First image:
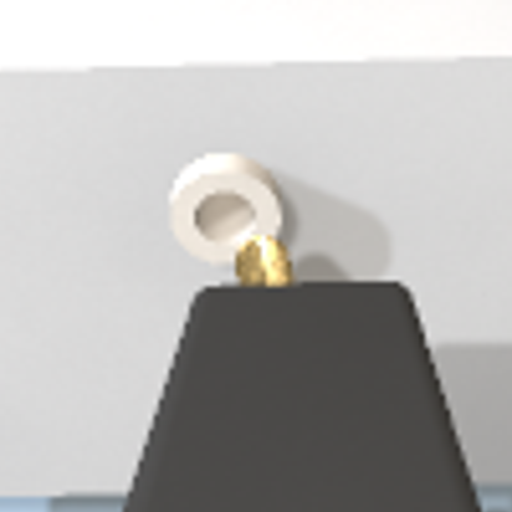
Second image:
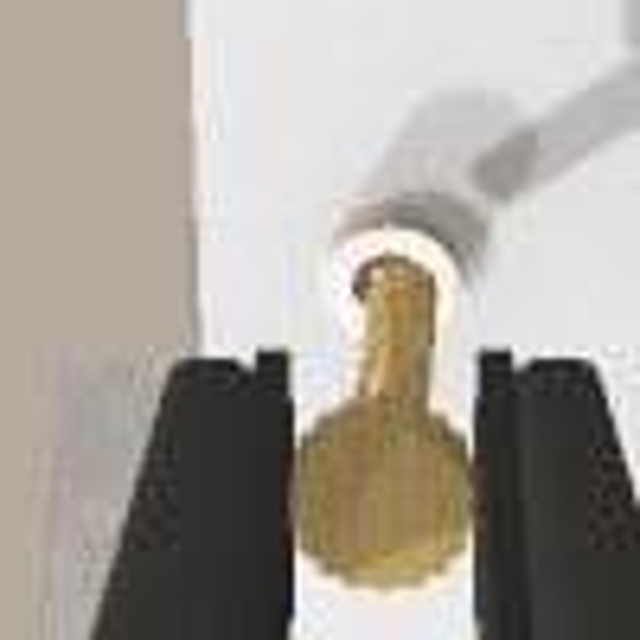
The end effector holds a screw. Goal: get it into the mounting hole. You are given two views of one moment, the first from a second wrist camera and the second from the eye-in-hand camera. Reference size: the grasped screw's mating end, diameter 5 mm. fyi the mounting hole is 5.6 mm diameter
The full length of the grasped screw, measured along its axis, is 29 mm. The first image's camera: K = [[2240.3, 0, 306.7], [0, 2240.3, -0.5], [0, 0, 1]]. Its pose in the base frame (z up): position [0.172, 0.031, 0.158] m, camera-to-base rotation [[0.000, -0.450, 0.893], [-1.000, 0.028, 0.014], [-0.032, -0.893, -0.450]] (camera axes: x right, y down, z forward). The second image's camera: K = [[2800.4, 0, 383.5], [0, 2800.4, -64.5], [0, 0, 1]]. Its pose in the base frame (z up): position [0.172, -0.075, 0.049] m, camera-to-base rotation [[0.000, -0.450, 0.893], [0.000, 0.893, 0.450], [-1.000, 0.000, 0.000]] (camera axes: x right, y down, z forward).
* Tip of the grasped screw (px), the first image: [262, 258]
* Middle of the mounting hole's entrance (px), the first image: [225, 218]
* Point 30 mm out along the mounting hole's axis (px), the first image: [213, 421]
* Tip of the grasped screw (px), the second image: [404, 288]
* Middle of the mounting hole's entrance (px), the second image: [390, 285]
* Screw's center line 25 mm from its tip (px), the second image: [384, 476]
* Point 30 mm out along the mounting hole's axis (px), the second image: [391, 548]
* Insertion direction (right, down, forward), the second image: [0.00, -0.45, 0.89]
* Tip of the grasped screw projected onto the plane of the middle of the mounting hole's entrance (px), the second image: [403, 247]
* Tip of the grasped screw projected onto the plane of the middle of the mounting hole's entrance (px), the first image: [263, 226]

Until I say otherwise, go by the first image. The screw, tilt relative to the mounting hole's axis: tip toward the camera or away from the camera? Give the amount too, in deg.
Hard to tell from this view: probably between 15.0 deg toward and 16.0 deg away. I'd look again from closer, or from another side.

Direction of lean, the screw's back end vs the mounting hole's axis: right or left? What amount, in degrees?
Hard to tell from this view: probably between 2.0 deg left and 29.0 deg right. A closer look or another angle would help.

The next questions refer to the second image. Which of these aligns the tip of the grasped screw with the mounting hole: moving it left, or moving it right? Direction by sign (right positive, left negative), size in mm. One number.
-1.0

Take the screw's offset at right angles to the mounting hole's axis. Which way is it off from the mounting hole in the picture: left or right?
Right

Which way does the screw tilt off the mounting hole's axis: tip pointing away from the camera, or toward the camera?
Away
